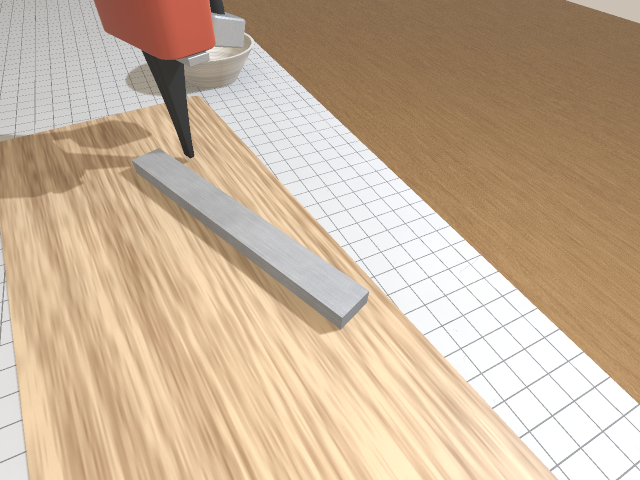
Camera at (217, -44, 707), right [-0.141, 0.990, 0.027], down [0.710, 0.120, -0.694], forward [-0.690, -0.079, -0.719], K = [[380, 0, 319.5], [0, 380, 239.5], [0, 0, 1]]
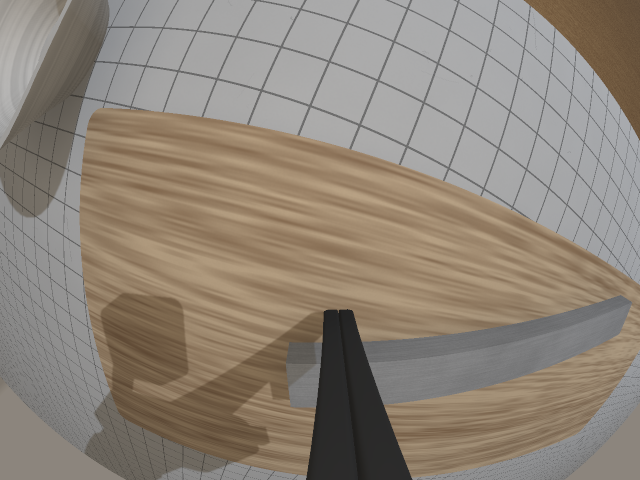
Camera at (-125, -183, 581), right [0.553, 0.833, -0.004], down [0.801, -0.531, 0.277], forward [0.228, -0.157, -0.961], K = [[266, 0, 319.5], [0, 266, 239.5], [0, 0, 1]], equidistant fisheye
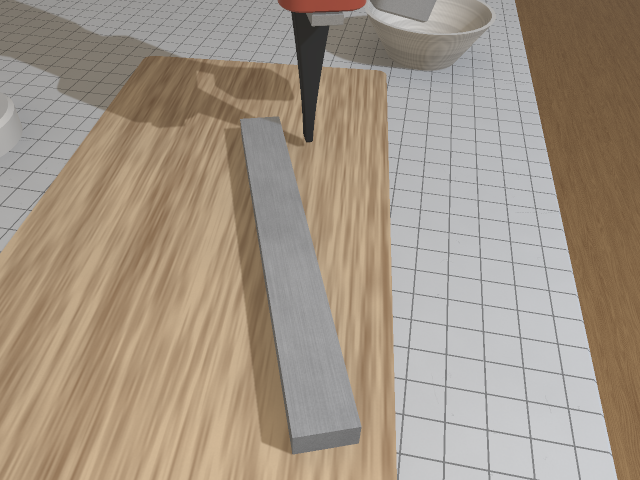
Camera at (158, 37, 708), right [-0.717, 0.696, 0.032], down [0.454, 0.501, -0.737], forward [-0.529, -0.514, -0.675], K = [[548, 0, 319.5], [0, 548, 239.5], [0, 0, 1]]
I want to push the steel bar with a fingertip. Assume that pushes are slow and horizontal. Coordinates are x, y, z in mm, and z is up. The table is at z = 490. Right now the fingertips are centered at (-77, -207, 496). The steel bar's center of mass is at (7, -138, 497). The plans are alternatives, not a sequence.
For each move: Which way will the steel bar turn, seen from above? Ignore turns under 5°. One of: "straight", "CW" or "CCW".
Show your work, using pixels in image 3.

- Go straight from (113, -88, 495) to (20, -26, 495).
Center of mass: (283, 238)
Path: (174, 415) to (426, 377)
Looking along the push, its line passes 100 mm right of the center of mass.
Pushing on the right turns it counterclockwise.
Answer: CCW

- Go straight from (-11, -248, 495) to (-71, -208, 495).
Center of mass: (283, 238)
Path: (198, 149) to (300, 141)
Looking along the push, its line passes 102 mm left of the center of mass.
Pushing on the left turns it clockwise.
Answer: CW

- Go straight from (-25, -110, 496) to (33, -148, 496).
Center of mass: (283, 238)
Path: (359, 238) to (236, 251)
Looking along the push, its line passes 6 mm left of the center of mass.
Pushing on the left turns it clockwise.
Answer: CW

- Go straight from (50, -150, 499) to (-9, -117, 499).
Center of mass: (283, 238)
Path: (209, 260) to (329, 242)
Looking along the push, its line passes 11 mm right of the center of mass.
Pushing on the right turns it counterclockwise.
Answer: CCW

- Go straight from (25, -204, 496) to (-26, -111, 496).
Center of mass: (283, 238)
Path: (190, 199) to (358, 236)
Looking along the push, its line passes 16 mm left of the center of mass.
Pushing on the left turns it clockwise.
Answer: CW
